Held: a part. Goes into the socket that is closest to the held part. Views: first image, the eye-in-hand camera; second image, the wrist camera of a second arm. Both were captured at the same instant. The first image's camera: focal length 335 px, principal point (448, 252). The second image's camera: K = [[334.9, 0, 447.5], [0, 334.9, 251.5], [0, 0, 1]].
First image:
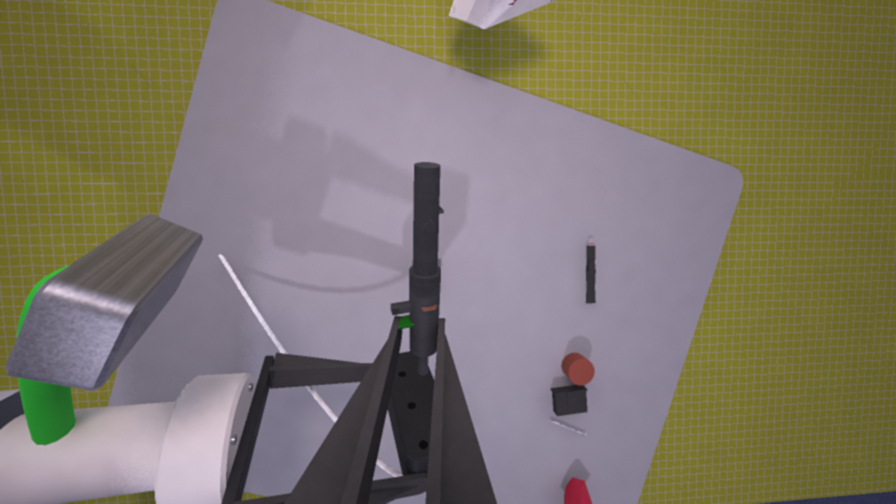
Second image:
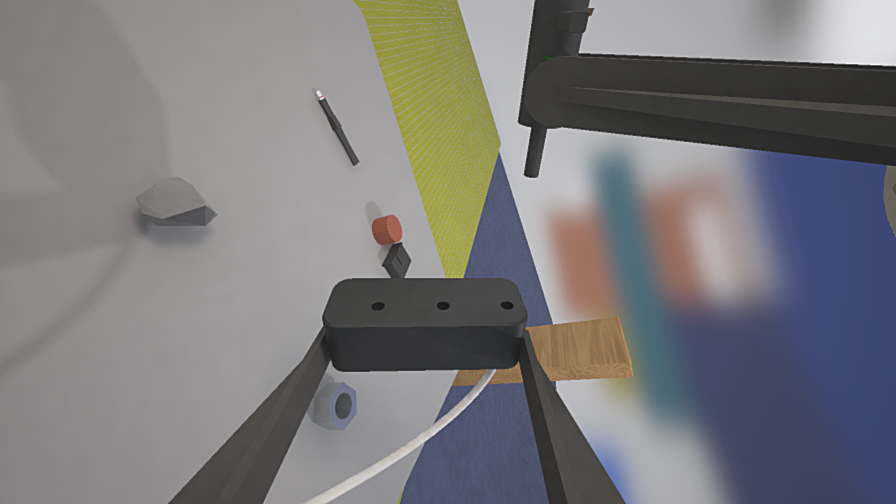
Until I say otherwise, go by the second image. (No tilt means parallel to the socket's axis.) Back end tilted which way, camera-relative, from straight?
Toward the camera.
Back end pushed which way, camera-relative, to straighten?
Away from the camera.
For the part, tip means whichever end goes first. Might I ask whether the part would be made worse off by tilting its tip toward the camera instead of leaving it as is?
No
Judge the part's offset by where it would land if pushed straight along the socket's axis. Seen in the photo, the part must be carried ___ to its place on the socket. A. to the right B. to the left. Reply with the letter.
B
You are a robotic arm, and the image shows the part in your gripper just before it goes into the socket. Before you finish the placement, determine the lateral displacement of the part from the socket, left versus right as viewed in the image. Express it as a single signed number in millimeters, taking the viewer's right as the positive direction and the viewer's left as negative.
+1 mm
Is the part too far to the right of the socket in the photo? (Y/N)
Y
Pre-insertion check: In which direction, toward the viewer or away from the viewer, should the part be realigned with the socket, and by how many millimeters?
Away from the viewer, 3 mm
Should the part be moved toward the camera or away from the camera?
away from the camera
